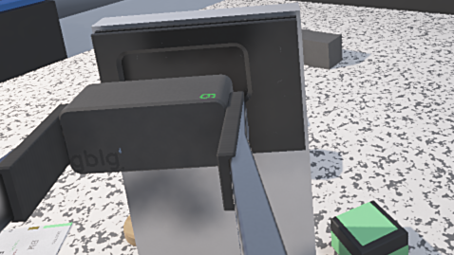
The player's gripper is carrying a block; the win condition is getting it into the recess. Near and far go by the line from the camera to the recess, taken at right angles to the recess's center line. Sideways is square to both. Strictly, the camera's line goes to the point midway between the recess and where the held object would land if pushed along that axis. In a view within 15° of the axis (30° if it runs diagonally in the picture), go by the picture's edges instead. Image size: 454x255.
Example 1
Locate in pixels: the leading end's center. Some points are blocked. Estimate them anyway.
(161, 108)

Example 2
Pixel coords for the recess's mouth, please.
(184, 77)

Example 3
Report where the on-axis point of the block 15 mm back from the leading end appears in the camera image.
(150, 130)

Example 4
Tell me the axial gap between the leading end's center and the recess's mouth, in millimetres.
36.3

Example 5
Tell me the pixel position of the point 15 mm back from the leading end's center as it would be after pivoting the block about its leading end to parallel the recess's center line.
(150, 130)

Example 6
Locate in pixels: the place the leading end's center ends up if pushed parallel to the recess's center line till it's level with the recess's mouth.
(181, 69)

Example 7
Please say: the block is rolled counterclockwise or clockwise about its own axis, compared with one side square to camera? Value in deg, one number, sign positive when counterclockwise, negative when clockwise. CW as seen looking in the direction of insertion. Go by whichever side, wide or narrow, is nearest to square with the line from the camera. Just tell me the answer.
+33

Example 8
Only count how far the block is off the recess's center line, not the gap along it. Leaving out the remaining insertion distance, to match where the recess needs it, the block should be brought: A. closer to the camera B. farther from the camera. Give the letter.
B

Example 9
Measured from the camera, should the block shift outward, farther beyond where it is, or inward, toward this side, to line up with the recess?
Outward
